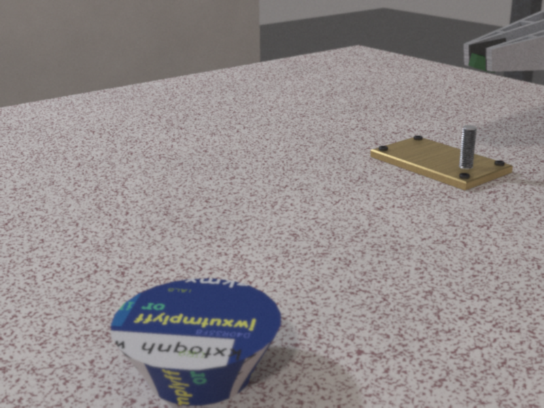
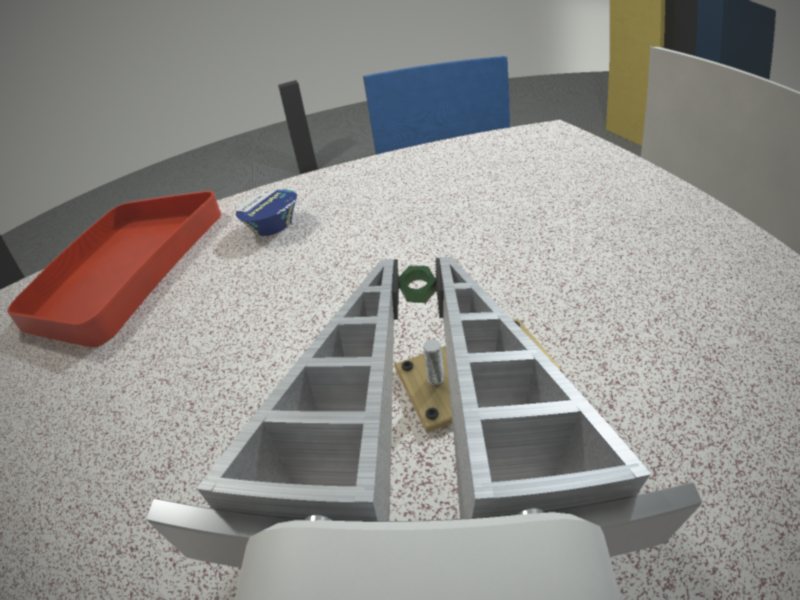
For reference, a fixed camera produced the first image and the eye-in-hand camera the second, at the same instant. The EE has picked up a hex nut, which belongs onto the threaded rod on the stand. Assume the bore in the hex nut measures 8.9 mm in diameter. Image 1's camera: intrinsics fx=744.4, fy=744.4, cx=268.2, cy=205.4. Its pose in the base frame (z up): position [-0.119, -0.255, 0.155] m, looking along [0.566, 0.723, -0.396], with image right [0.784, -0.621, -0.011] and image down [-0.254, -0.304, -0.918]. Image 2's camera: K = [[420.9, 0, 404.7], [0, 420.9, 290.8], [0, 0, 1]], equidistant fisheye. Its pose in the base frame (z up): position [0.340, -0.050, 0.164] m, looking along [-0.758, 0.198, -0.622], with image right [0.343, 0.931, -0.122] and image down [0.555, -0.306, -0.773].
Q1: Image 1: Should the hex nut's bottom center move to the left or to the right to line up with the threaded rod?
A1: Left
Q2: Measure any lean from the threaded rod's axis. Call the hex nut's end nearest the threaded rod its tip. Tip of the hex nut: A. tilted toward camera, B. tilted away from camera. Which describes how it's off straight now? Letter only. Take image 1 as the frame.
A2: A
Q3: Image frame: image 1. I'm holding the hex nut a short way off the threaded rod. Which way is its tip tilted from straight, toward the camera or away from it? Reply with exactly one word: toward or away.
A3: toward
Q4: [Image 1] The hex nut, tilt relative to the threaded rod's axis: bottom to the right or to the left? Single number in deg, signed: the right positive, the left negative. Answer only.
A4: -13
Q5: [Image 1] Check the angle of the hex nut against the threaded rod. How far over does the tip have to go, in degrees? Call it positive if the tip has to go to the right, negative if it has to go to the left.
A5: +13°
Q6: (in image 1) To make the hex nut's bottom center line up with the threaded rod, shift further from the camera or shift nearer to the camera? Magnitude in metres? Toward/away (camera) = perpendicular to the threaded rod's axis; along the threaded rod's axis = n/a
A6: Further, 0.0013 m
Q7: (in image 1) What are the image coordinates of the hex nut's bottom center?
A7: (481, 69)
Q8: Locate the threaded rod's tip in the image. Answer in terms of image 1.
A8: (469, 127)
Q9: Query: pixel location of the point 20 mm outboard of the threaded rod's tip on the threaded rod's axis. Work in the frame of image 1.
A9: (473, 92)
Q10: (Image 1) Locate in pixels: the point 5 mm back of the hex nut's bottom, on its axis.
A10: (484, 60)
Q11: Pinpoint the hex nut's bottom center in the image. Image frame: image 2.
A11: (418, 289)
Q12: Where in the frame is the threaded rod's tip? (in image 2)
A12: (431, 345)
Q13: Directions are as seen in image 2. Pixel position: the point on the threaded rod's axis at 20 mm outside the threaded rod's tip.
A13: (428, 311)
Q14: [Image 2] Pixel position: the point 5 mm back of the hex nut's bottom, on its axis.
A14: (417, 281)
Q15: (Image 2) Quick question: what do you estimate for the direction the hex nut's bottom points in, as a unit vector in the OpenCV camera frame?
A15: [0.12, 0.58, 0.81]
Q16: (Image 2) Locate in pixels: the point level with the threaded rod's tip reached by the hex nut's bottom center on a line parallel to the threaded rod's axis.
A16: (426, 348)
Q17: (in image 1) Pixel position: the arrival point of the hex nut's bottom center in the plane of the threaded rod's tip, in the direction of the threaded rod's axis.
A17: (475, 128)
